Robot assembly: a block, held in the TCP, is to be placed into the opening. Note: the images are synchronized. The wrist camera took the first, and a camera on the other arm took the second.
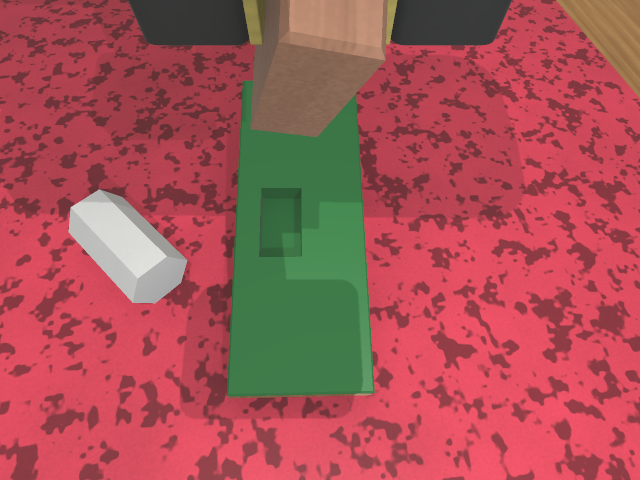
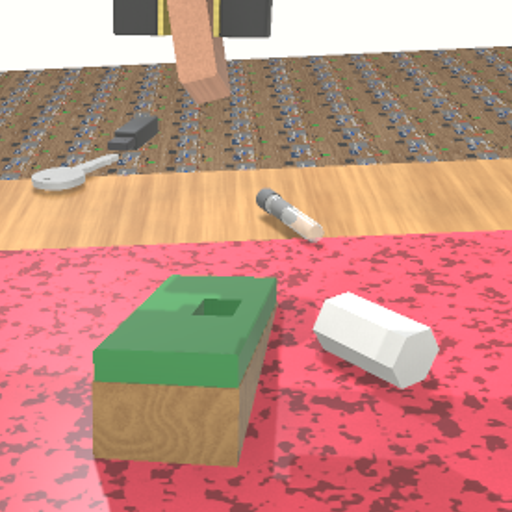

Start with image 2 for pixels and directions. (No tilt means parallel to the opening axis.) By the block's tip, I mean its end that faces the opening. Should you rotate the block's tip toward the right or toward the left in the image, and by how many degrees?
Toward the left, 9°

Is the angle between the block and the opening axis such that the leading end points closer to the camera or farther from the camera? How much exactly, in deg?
closer, 20 degrees

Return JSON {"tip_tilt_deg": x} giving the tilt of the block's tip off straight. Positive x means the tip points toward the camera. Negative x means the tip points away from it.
{"tip_tilt_deg": 20}

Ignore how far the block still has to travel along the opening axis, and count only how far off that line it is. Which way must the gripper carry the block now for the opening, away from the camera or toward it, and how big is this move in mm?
Toward the camera, 0.7 mm.

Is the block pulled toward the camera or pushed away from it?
pushed
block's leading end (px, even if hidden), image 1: (286, 71)
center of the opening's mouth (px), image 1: (280, 221)
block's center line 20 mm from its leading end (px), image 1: (314, 4)
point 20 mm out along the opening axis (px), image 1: (277, 191)
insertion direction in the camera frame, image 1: [-0.04, 0.35, 0.94]
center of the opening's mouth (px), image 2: (217, 307)
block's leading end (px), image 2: (206, 90)
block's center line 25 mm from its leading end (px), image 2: (193, 6)
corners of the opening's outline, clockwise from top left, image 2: (204, 298), (242, 299), (232, 316), (191, 315)
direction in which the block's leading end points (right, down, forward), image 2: [0.15, 0.99, 0.02]
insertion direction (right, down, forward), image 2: [0.01, 0.93, 0.36]
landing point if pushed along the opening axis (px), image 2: (206, 306)
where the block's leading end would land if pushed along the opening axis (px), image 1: (292, 221)
